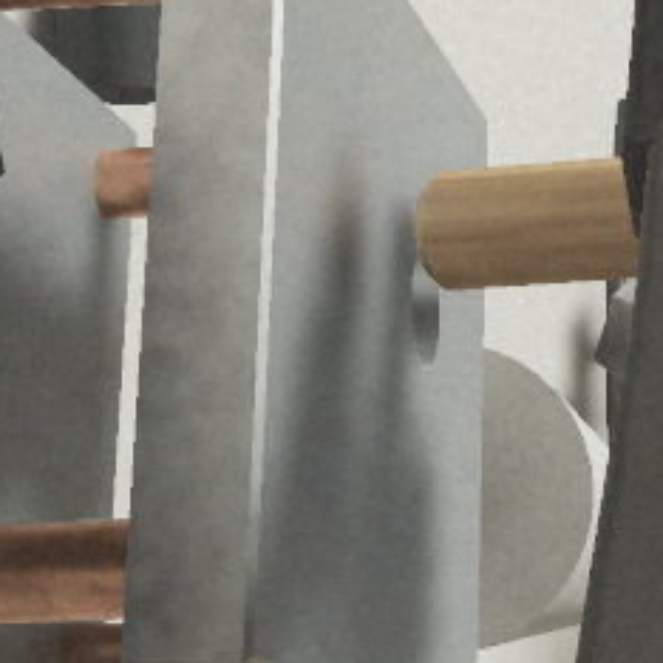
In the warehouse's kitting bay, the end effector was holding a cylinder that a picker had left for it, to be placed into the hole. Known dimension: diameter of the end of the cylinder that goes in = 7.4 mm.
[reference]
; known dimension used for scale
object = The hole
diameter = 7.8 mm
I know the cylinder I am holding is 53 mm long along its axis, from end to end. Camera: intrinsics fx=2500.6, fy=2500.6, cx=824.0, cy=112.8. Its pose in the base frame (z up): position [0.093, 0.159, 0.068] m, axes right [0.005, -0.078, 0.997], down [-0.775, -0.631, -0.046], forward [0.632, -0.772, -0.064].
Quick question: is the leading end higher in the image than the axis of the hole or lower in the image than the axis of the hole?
Higher
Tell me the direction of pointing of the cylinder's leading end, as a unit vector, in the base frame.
[0.07, -0.14, -0.99]
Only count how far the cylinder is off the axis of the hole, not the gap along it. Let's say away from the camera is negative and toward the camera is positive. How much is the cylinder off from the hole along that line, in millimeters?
+5.0 mm
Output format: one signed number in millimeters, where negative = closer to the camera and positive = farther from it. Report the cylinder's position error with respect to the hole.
-5.0
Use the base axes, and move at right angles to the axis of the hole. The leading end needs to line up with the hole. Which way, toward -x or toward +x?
-x
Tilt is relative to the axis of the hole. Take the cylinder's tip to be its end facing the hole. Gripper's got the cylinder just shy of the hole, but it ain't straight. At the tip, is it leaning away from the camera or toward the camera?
Away
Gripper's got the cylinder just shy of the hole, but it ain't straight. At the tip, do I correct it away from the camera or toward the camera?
Toward
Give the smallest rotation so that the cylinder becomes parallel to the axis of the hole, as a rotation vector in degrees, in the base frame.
[8, 4, 0]
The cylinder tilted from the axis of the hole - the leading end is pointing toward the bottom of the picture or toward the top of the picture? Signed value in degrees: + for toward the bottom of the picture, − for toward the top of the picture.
2
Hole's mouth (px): (426, 306)
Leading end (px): (432, 231)
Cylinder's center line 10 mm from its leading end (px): (587, 220)
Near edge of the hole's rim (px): (412, 307)
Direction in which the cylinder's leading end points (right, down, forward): [-0.97, 0.08, 0.21]
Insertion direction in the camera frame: [-1.00, 0.05, 0.06]
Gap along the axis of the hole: 1.7 mm
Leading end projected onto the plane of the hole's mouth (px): (405, 232)
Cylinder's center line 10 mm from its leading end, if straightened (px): (593, 224)
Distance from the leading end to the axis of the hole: 6.8 mm
